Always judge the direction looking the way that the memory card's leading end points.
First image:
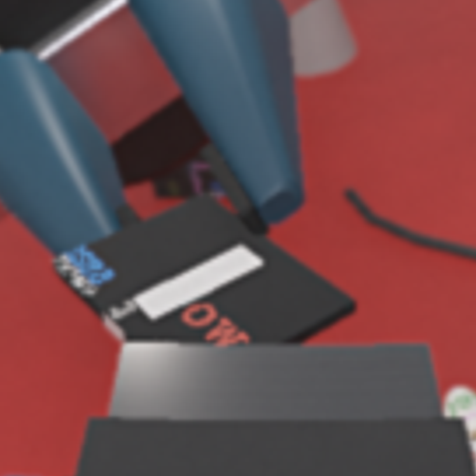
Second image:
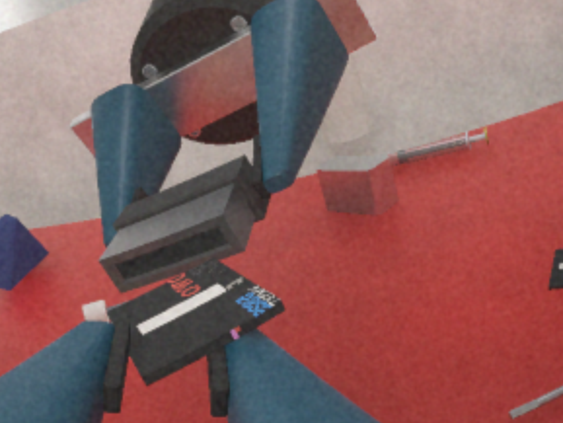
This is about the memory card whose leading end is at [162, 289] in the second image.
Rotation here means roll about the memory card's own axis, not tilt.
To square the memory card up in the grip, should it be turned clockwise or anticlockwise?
clockwise
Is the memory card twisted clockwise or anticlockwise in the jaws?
anticlockwise
